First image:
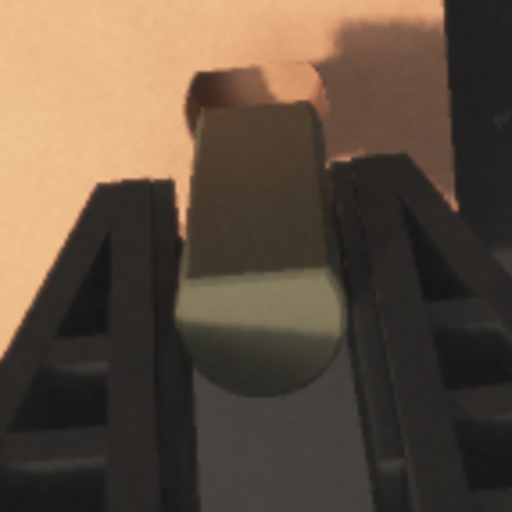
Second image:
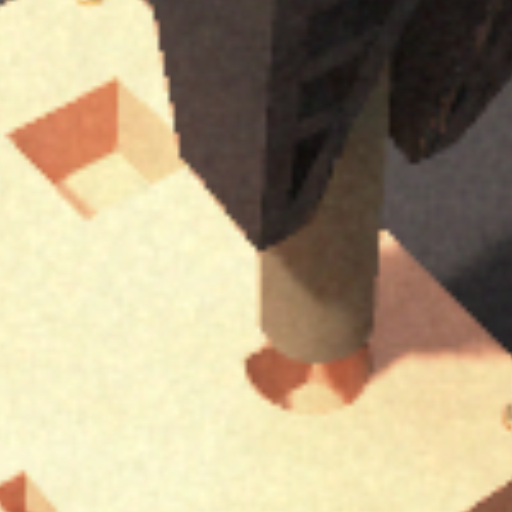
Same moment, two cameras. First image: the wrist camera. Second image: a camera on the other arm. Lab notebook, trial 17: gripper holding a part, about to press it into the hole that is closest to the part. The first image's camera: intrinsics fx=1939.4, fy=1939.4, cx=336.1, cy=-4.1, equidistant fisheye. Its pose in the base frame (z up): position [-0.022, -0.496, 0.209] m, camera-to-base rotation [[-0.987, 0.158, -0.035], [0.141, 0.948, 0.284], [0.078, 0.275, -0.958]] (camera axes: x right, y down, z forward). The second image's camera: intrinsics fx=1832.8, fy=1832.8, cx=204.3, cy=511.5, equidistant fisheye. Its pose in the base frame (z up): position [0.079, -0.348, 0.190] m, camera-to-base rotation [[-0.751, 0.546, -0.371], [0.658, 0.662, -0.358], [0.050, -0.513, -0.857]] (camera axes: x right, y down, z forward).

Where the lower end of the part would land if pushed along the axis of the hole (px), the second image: [309, 362]

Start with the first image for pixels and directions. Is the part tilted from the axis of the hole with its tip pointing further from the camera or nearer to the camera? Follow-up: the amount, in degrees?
5 degrees further
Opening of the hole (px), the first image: [256, 109]
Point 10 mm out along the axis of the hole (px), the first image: [260, 142]
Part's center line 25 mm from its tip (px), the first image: [260, 214]

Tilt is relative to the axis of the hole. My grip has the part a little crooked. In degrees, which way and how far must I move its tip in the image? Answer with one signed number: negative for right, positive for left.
2°

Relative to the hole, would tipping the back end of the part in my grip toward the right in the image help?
Yes
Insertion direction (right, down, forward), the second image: [-0.05, 0.51, 0.86]
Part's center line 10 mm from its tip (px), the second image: [318, 262]
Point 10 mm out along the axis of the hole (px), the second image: [316, 308]

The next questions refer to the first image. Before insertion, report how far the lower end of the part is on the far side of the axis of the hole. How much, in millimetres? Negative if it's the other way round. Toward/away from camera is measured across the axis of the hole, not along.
+0.3
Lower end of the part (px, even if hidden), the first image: [259, 138]
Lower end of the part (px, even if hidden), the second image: [316, 321]
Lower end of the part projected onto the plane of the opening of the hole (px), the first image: [256, 112]
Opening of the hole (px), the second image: [308, 360]
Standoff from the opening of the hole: 8.1 mm
